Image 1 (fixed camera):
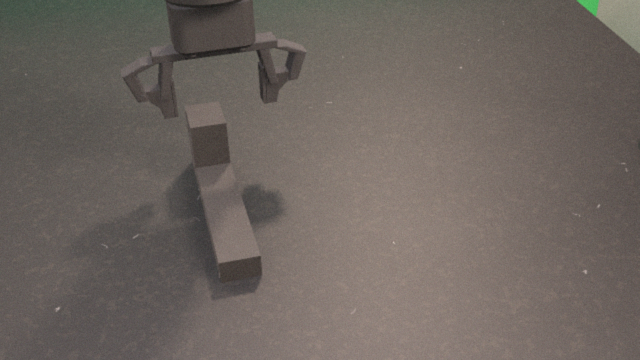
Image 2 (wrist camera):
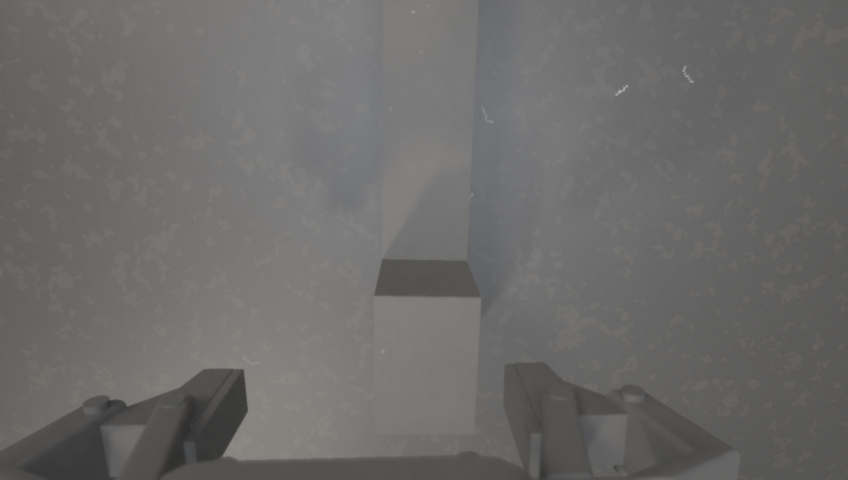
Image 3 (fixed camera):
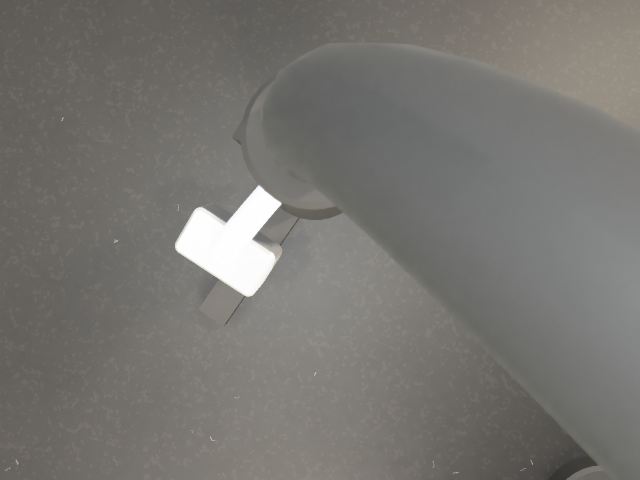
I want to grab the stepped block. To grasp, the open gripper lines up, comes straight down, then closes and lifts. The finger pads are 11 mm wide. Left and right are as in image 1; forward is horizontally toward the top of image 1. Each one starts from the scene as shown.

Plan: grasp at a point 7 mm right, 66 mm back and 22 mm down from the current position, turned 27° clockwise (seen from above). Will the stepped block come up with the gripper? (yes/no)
no

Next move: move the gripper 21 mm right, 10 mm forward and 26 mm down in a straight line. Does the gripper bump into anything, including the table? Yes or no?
Yes

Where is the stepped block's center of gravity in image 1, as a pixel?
(216, 178)

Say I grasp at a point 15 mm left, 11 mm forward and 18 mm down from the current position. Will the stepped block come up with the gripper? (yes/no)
yes

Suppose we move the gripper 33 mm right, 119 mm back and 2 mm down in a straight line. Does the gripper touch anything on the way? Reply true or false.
false

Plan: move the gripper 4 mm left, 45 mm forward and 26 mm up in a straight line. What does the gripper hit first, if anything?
Nothing

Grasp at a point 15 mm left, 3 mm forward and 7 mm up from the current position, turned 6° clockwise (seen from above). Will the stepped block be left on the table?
Yes

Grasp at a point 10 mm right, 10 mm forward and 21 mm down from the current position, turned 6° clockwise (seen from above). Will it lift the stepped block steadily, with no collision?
No.
